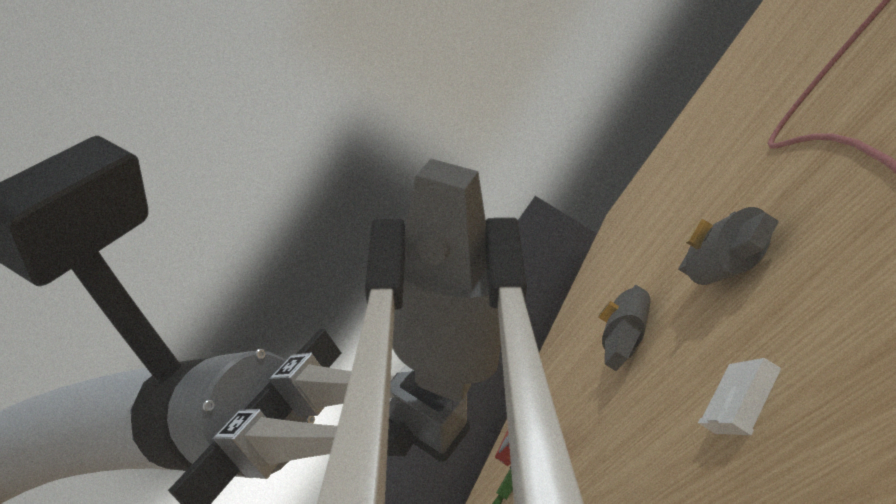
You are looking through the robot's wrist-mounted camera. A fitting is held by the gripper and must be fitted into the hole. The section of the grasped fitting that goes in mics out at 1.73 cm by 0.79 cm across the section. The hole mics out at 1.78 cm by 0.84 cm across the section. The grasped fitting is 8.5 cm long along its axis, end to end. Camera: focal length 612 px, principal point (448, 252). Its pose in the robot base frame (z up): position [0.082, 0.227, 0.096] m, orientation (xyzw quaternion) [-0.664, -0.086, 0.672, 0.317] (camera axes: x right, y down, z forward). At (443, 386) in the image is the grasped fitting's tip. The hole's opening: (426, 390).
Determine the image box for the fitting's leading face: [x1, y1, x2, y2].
[417, 371, 468, 403]
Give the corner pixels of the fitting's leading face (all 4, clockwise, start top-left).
(427, 371), (468, 387), (459, 403), (417, 386)
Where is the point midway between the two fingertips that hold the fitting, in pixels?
(444, 229)
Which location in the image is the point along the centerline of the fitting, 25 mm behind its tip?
(444, 337)
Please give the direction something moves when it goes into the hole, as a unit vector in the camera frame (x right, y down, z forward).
[0.00, 0.70, 0.71]
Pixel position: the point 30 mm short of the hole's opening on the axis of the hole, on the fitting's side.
(423, 337)
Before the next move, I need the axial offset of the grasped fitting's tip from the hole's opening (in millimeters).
5
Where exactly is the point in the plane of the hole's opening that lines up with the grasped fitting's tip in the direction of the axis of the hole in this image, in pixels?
(443, 395)
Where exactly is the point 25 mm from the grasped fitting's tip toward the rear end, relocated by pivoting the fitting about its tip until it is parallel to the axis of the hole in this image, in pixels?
(442, 341)
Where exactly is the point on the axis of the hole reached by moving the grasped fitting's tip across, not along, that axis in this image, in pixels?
(425, 382)
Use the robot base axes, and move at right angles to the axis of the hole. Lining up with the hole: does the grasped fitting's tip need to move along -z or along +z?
+z
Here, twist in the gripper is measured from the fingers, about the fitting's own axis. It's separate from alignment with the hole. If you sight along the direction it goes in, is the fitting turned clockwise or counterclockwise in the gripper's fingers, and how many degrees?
Clockwise, 26 degrees
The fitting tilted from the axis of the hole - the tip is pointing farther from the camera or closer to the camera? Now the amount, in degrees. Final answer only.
4 degrees closer
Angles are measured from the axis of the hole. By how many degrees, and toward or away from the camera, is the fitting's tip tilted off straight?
4 degrees, toward the camera.
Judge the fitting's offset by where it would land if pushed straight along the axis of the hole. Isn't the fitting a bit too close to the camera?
Yes
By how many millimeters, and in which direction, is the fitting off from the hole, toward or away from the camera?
2 mm toward the camera
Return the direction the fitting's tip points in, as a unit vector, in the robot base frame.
[-0.86, -0.40, -0.32]
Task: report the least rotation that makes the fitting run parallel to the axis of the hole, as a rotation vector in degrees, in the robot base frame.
[1, 1, -4]
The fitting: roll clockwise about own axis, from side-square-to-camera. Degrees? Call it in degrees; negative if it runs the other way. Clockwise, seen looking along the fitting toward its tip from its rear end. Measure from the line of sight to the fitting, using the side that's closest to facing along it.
24
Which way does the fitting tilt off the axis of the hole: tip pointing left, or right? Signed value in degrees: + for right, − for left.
-1
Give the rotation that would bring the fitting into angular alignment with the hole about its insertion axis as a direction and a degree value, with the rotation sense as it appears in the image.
clockwise 11 deg
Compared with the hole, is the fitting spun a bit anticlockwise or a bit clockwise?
anticlockwise
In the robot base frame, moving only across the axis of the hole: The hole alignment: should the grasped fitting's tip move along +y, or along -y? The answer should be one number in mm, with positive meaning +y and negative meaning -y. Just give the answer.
-2
